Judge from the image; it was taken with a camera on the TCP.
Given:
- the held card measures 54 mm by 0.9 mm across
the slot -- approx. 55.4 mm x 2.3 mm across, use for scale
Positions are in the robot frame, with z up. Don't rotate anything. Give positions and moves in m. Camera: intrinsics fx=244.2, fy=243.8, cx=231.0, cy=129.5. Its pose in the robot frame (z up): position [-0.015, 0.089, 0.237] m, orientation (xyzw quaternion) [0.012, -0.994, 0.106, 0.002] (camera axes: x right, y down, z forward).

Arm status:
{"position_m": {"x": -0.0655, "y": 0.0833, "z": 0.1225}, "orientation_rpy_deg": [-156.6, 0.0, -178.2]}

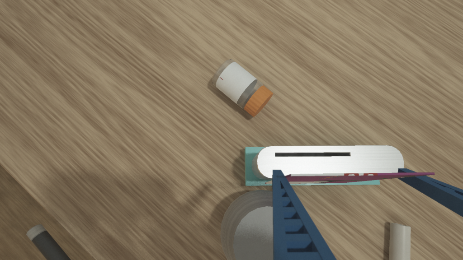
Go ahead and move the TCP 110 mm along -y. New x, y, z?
{"x": -0.0655, "y": -0.0267, "z": 0.1225}
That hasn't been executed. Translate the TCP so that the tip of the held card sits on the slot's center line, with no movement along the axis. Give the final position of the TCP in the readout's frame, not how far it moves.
{"x": -0.0740, "y": 0.0625, "z": 0.1225}
